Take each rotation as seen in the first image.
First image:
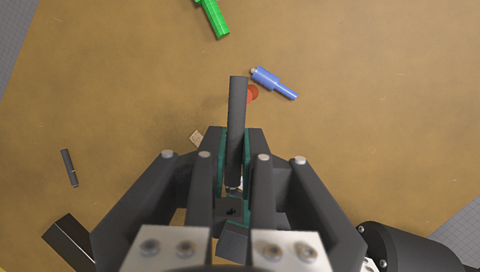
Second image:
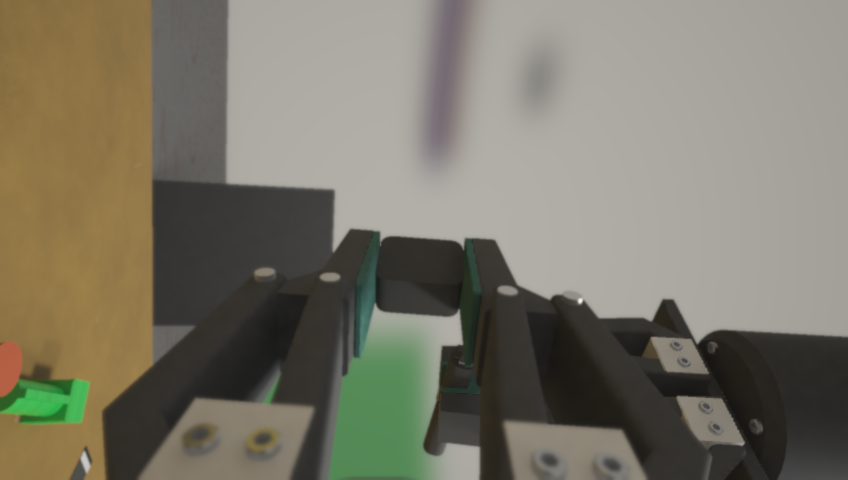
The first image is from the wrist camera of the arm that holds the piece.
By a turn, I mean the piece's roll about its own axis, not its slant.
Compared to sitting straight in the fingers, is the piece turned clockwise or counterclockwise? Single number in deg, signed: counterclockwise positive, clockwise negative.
10
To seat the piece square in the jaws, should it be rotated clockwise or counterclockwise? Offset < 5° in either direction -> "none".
Clockwise
